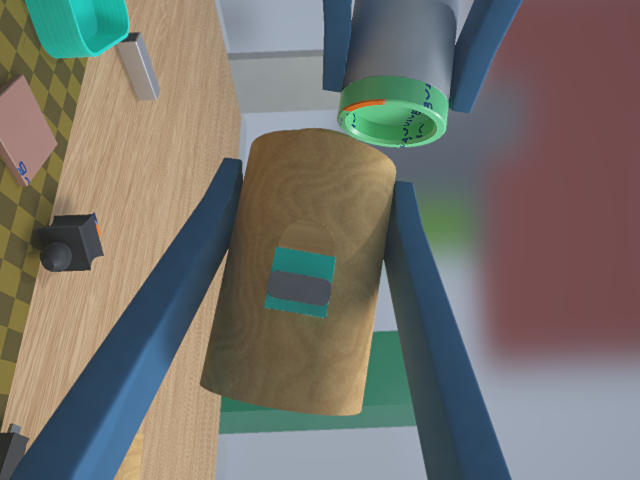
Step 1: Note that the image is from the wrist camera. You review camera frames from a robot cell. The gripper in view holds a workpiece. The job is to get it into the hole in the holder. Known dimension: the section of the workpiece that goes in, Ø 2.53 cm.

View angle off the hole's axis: 66 deg
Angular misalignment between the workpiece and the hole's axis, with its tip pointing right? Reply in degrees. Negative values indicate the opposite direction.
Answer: 1
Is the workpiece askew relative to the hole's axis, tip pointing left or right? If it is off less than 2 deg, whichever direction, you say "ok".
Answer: ok
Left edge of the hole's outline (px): (348, 121)
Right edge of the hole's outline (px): (432, 132)
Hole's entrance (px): (390, 126)
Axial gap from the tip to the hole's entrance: 6 mm
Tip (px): (326, 145)
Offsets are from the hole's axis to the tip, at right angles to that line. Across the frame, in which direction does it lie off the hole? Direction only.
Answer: left
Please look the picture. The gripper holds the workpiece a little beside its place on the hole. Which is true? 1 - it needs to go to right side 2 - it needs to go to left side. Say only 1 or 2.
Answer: 1
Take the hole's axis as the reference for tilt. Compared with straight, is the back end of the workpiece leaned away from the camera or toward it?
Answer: Toward the camera
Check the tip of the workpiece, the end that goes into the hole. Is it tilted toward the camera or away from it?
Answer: Away from it
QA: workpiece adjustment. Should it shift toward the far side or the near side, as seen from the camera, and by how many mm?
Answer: Near side, 7 mm
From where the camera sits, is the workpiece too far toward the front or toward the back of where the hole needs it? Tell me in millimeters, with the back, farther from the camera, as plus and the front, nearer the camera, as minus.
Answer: +7 mm
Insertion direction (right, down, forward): [0.15, -0.98, 0.16]
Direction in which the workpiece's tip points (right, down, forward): [0.17, -0.97, 0.20]
